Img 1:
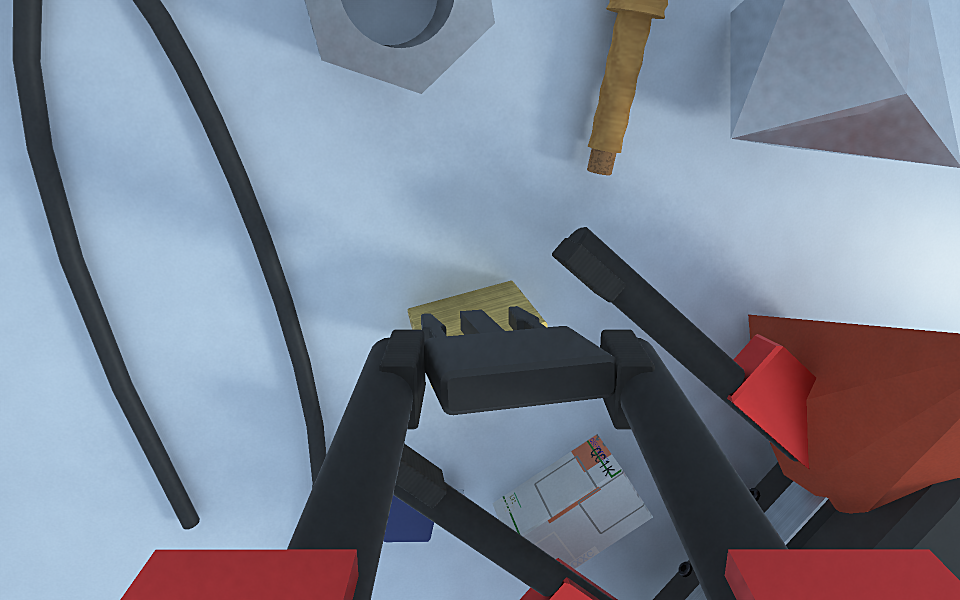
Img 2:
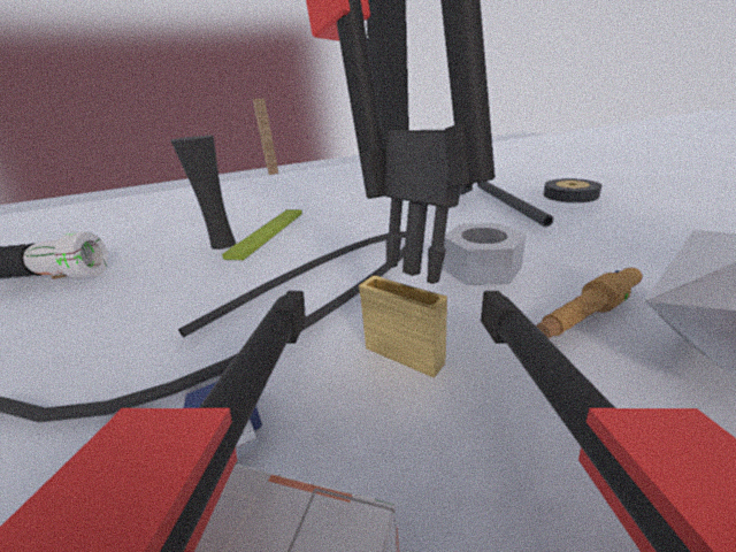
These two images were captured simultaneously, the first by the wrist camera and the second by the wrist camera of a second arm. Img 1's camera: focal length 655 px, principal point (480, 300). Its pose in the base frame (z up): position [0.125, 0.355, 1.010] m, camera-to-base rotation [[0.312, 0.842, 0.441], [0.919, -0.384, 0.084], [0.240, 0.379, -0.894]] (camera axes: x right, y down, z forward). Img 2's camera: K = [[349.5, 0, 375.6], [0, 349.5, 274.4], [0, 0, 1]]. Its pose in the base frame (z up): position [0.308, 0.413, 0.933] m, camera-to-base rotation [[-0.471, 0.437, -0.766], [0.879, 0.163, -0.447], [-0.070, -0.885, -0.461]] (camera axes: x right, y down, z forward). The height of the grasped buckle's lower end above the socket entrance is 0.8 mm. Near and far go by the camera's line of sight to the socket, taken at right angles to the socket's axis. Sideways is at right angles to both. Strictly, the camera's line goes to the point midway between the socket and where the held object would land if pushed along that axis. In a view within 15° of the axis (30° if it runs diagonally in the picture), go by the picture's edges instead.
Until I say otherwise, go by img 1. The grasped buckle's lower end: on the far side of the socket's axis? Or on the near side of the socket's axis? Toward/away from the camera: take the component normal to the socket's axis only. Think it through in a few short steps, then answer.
Img 1: tip at (470, 319), socket at (489, 355)
Img 2: tip at (411, 274), socket at (401, 291)
Let g be the gap along the axis, d the offset away from img 1's camera, and s the offset to the right in img 1
s ≈ 0.3 mm
In img 1 it looks -9.8 mm out along the axis: 0.52 g + 0.85 d = -9.8
In img 2 it looks 6.4 mm out along the axis: 0.86 g - 0.48 d - 0.16 s = 6.4
Solving: g = 0.8 mm, d = -12.0 mm
Final answer: near side

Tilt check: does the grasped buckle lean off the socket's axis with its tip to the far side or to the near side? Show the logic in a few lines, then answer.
If it were straight, the grasped buckle would be seen about 28° from end-on
It's seen about 17° from end-on
Its rear end leans 28 - 17 = 11° to the near side, so its tip points to the far side
Final answer: far side

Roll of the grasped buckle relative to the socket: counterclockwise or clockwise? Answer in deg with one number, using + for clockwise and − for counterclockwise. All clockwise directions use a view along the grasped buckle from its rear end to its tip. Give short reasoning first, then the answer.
Across its tip, its midline runs from (421, 323) to (519, 315)
Matched to the socket, that would run from (422, 333) to (517, 306)
So it's rolled about 11° clockwise
Final answer: 11

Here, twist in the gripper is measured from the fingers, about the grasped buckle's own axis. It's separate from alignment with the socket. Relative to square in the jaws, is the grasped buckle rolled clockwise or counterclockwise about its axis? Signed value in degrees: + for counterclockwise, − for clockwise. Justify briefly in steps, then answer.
Across its tip, its midline runs from (421, 323) to (519, 315)
Square in the fingers, that would run from (421, 321) to (519, 317)
So it's rolled about 2° counterclockwise
Final answer: 2

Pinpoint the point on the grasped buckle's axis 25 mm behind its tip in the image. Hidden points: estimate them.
(495, 345)

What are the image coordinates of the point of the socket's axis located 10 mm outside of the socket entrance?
(500, 374)

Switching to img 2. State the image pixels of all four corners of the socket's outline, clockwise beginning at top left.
(364, 285), (374, 278), (441, 297), (432, 305)

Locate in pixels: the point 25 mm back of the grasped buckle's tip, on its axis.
(417, 209)

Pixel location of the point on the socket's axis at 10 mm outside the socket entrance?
(400, 266)

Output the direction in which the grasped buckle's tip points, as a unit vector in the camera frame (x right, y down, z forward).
[-0.06, 0.94, 0.32]

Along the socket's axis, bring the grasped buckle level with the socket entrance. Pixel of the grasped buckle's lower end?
(411, 275)

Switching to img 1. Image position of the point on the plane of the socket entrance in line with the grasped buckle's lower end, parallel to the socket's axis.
(470, 318)
